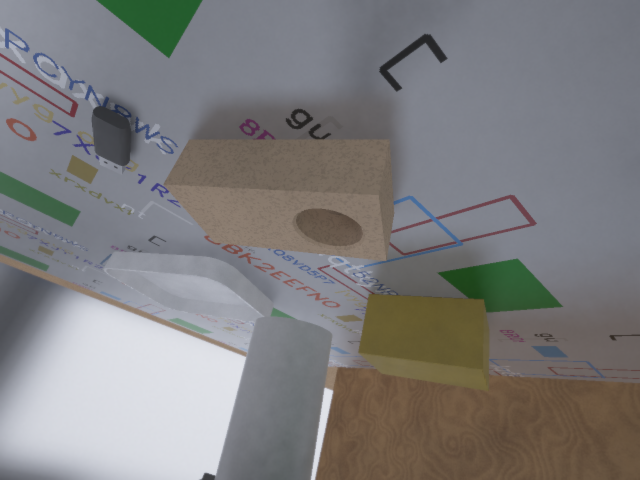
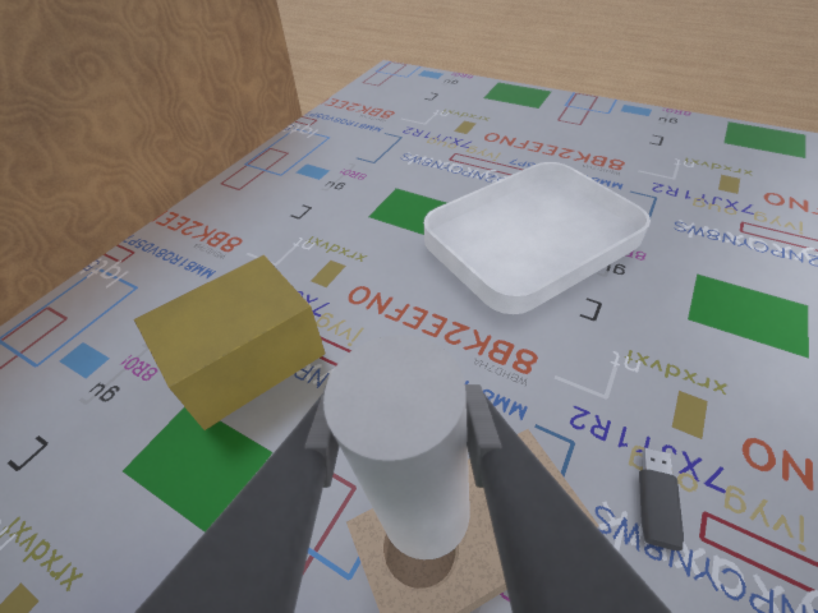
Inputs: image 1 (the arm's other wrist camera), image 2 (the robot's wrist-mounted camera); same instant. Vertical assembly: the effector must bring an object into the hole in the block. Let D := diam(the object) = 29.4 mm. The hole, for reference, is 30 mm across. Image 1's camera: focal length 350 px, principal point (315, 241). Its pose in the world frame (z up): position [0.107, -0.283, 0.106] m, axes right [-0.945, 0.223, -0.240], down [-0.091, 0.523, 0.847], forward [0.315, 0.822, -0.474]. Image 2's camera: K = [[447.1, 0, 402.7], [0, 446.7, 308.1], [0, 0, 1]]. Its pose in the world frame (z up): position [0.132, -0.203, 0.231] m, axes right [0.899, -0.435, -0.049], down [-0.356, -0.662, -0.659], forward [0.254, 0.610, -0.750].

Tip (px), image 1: (293, 329)
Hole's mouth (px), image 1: (328, 230)
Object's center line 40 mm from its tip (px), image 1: (269, 451)
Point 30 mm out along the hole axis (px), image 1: (311, 293)
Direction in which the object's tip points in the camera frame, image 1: [0.17, -0.87, 0.47]
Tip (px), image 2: (425, 510)
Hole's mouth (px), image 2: (419, 545)
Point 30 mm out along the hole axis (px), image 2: (417, 524)
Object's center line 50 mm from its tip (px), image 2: (408, 447)
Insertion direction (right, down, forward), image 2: [0.05, 0.66, 0.75]
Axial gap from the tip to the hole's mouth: 46 mm
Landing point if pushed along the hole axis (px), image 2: (426, 545)
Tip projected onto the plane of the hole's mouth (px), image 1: (321, 228)

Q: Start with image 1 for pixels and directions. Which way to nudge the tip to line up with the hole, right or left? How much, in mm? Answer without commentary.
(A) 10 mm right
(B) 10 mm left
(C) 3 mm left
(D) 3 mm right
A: D

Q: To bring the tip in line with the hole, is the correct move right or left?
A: Right

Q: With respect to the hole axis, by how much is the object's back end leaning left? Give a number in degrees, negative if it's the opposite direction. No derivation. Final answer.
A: -4

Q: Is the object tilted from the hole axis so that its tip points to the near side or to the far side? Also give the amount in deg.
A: 0 degrees

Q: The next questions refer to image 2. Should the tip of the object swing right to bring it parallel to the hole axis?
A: No

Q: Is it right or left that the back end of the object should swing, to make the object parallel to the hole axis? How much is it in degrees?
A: Right, 4 degrees
